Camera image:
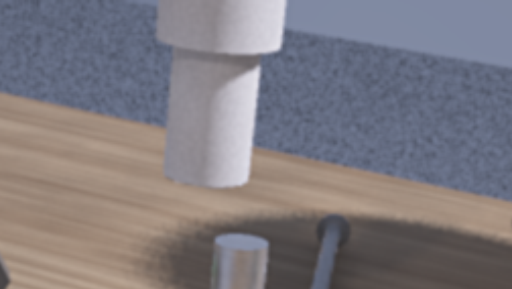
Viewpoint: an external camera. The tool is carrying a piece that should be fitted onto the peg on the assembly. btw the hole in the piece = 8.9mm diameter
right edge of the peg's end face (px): [268, 244]
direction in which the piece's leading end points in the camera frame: [-0.07, 0.89, 0.45]
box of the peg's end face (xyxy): [215, 234, 268, 250]
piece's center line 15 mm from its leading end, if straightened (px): [213, 80]
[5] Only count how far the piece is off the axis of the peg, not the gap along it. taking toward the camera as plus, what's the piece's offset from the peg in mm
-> +2.3 mm
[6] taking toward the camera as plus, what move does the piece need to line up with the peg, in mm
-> -2.3 mm
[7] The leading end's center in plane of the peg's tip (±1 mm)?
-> no
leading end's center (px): [205, 177]
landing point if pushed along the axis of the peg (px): [199, 242]
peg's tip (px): [241, 242]
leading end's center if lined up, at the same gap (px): [247, 176]
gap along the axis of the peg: 10.6 mm
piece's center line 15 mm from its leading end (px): [214, 80]
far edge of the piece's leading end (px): [206, 166]
